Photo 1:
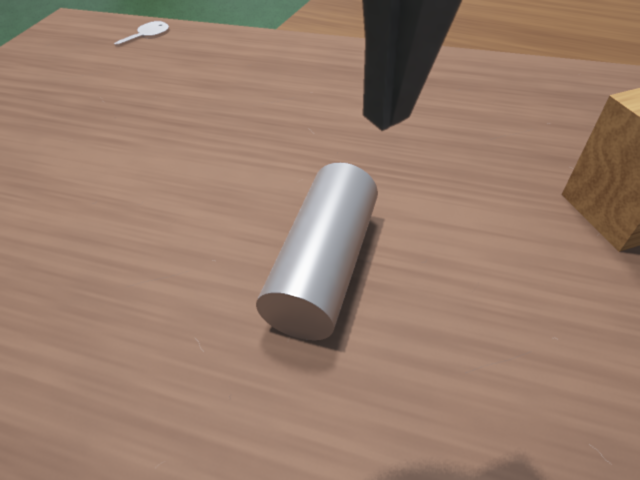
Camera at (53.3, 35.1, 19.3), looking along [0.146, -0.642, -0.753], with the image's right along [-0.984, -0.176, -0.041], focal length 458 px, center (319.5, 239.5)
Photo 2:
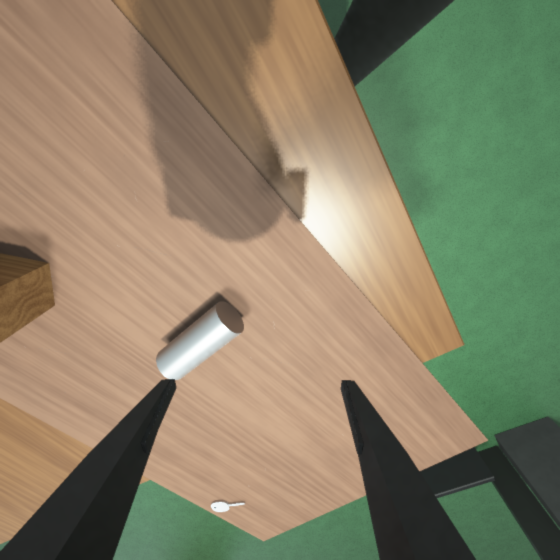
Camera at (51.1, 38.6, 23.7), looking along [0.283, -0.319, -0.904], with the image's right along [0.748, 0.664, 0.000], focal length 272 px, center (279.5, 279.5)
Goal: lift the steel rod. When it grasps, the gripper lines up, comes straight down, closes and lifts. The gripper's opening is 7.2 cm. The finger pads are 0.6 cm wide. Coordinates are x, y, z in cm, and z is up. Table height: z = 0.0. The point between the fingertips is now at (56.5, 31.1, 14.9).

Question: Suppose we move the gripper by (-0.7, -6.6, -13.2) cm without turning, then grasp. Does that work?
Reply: No

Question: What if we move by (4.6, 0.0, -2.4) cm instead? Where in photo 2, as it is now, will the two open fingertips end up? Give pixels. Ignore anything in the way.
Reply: (260, 390) and (387, 391)

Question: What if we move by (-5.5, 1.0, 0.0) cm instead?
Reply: (62, 292) and (258, 294)
